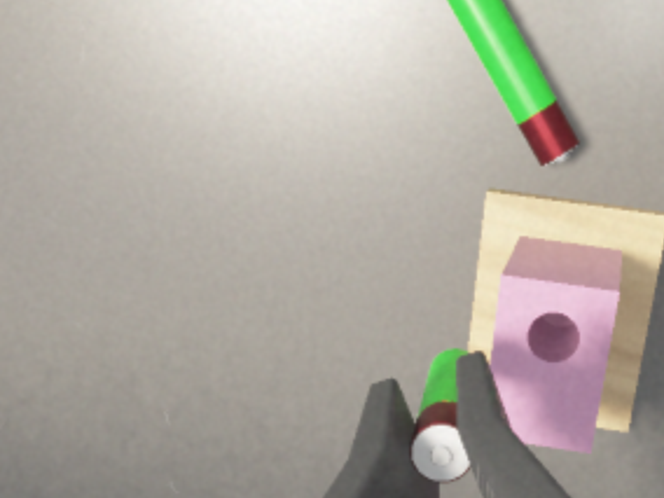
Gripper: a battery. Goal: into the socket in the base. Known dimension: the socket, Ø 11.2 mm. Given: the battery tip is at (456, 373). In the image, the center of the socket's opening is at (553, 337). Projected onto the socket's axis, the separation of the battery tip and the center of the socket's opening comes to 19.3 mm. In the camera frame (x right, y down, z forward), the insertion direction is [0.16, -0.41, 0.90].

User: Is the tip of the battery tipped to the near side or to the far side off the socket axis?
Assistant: far side
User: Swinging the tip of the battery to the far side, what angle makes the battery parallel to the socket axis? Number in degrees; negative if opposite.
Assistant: -4
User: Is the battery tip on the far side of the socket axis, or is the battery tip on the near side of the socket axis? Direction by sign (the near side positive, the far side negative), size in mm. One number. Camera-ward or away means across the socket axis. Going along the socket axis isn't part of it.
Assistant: -8
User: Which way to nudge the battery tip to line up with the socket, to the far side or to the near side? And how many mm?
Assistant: 8 mm to the near side
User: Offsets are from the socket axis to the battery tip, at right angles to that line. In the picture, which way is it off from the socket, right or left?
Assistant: left
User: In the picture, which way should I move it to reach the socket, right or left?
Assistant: right
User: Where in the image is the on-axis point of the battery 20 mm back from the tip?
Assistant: (450, 405)
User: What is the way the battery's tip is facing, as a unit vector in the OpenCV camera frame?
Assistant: [0.05, -0.37, 0.93]
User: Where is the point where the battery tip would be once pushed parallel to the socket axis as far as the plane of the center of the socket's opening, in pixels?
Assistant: (470, 343)
